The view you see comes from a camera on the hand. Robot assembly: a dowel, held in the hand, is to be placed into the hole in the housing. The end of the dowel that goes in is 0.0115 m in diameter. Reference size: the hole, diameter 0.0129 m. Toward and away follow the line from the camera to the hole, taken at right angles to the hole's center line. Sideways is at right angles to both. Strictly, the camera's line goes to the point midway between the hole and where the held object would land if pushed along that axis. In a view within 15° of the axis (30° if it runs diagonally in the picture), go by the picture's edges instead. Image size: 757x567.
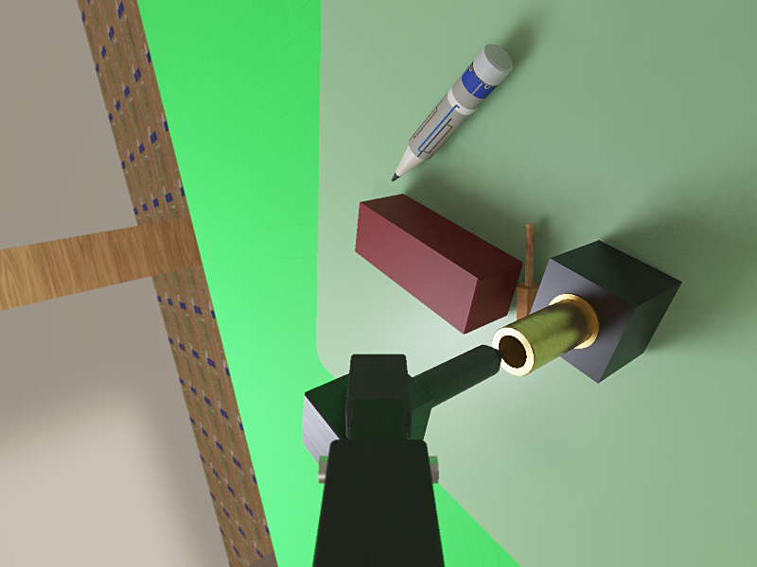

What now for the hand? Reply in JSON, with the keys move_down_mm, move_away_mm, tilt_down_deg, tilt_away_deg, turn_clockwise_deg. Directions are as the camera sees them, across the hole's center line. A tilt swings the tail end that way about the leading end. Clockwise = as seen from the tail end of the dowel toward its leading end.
{"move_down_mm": 1.4, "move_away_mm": -0.8, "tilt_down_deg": 0, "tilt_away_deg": 0, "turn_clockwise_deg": 0}
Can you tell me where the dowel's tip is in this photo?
[500, 353]
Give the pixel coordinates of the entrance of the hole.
[512, 351]
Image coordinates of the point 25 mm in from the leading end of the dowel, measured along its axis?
[451, 378]
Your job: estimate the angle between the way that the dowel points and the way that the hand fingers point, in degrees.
52
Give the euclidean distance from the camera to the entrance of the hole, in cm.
19.0 cm
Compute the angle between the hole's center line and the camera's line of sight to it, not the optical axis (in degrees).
45
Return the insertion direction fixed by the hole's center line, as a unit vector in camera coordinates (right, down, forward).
[0.79, -0.25, 0.56]
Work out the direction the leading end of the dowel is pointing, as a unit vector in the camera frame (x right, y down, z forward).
[0.79, -0.25, 0.56]
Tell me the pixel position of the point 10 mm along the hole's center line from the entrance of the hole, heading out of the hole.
[494, 360]
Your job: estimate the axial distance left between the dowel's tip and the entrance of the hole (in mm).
5.0
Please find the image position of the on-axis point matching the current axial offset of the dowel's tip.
[503, 356]
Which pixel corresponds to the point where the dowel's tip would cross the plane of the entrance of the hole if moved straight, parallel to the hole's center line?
[508, 349]
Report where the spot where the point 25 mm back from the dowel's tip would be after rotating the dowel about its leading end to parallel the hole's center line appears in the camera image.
[451, 378]
